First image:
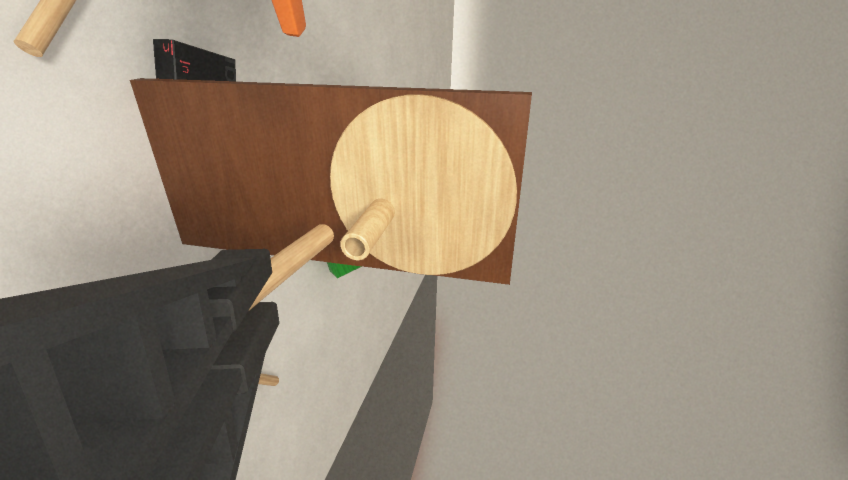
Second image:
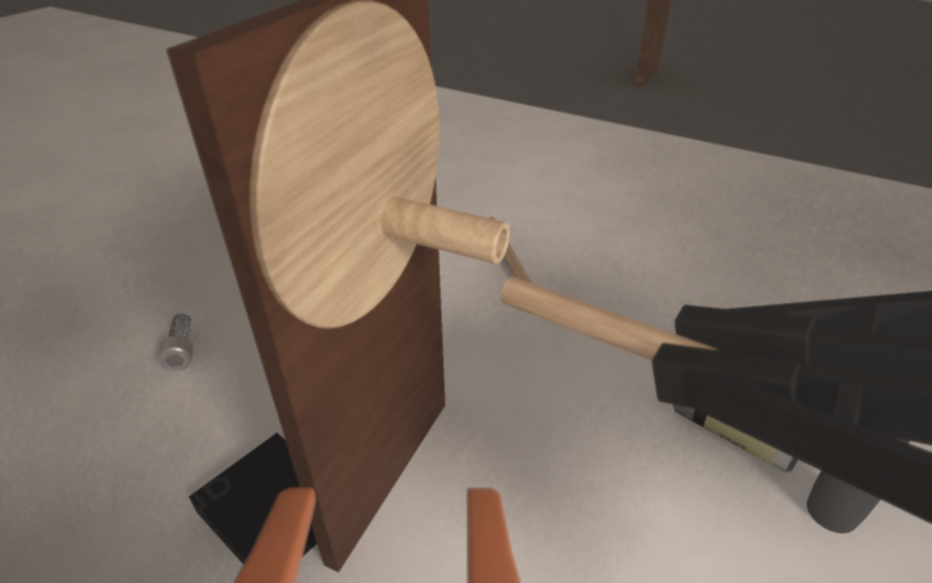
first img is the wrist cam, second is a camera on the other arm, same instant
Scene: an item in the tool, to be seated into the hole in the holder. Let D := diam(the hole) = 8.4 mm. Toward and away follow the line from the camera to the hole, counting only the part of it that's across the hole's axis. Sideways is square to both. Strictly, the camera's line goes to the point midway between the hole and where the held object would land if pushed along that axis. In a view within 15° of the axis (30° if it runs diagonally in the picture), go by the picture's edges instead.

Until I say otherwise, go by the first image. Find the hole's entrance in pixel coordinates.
[354, 247]

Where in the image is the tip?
[323, 234]

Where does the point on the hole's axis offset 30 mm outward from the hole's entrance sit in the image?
[321, 291]

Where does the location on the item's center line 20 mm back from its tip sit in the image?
[298, 253]

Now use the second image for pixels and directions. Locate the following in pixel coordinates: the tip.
[507, 290]

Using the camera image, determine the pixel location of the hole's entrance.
[502, 243]

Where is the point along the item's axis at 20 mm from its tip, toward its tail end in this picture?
[572, 314]

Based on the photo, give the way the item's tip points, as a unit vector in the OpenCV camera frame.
[-0.84, -0.33, 0.44]

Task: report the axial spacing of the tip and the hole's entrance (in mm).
5

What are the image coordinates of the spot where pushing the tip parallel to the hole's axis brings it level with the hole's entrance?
[491, 285]

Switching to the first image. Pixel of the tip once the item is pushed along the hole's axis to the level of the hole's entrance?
[329, 228]

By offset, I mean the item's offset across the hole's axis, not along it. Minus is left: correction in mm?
12 mm

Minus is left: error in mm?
-12 mm

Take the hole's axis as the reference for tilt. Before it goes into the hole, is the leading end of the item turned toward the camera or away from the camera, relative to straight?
away

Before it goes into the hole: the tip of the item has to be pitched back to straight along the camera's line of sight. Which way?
Toward the lens
